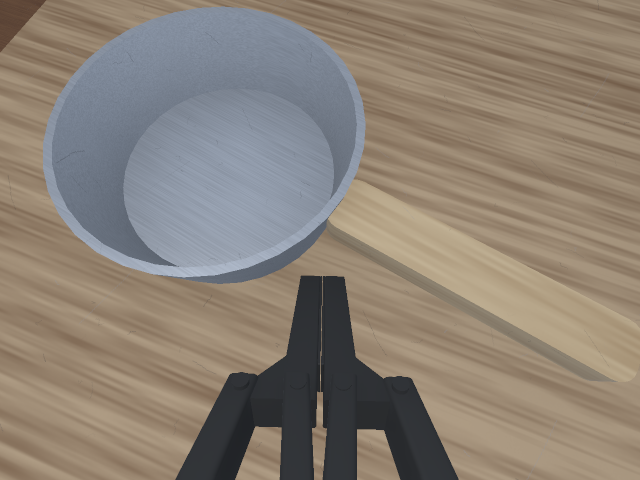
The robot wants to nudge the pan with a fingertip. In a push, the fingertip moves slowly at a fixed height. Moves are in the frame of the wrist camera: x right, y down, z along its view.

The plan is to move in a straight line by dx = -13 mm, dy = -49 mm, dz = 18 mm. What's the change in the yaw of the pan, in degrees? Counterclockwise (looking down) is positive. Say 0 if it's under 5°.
16

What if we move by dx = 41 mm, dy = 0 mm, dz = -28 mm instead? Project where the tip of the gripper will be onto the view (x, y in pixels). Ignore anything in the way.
[458, 302]

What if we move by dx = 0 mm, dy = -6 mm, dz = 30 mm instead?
[321, 267]

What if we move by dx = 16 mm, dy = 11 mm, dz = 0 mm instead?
[363, 318]
